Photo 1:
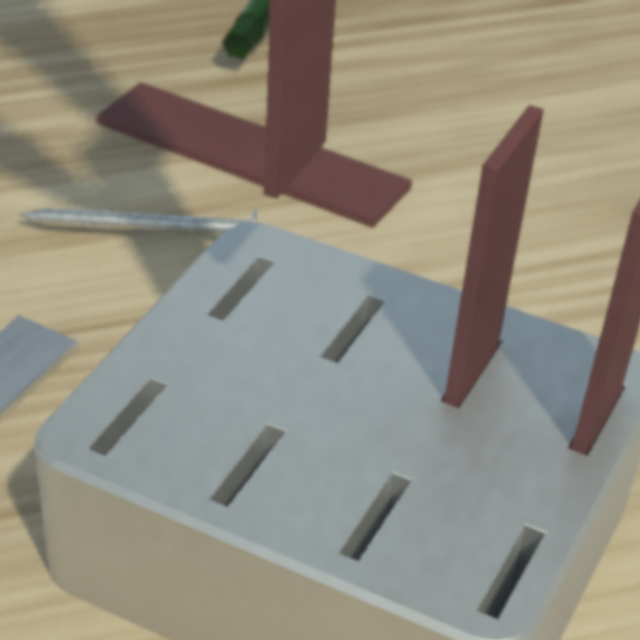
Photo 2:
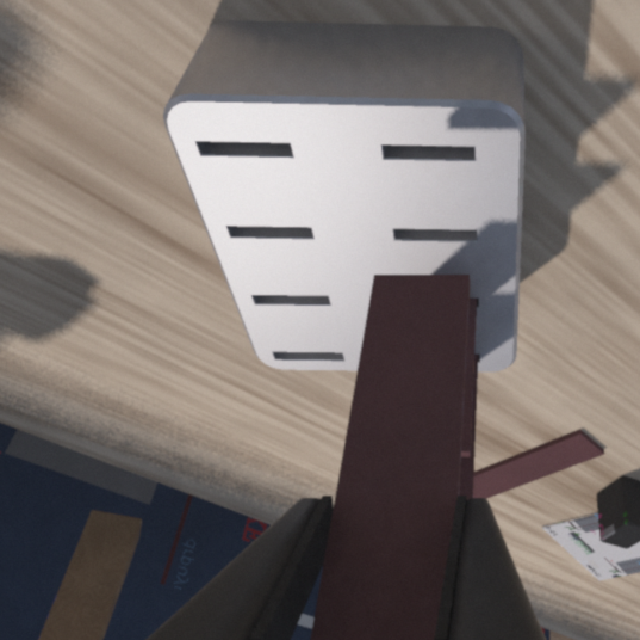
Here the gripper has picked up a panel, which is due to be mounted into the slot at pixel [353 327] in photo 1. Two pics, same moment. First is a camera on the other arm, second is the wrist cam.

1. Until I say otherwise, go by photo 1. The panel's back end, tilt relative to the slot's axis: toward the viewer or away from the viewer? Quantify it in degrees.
0°

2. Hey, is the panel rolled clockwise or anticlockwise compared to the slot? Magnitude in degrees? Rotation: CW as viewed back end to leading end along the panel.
Anticlockwise, 2°

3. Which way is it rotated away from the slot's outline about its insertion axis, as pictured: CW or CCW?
CCW

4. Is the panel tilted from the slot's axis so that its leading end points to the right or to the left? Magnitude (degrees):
0°

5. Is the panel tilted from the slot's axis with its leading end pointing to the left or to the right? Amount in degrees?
0°

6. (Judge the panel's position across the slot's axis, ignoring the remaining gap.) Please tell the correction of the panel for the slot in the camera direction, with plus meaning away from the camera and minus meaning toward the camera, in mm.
-5.8 mm

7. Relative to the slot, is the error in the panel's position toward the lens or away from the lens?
Away from the lens
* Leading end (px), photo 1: x=295, y=168
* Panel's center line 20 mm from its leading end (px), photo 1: x=300, y=67
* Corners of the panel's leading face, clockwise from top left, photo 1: x=312, y=138, x=326, y=142, x=277, y=200, x=263, y=195
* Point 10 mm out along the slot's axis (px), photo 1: x=357, y=285
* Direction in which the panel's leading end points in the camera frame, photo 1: [-0.02, 0.69, 0.73]
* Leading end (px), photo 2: x=422, y=278
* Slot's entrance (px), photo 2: x=435, y=235
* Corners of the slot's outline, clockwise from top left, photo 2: x=393, y=229, x=476, y=230, x=476, y=241, x=395, y=240
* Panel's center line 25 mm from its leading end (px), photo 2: x=412, y=370
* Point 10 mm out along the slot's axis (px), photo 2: x=432, y=262
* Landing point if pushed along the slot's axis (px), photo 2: x=432, y=189
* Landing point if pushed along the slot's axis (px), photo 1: x=288, y=303
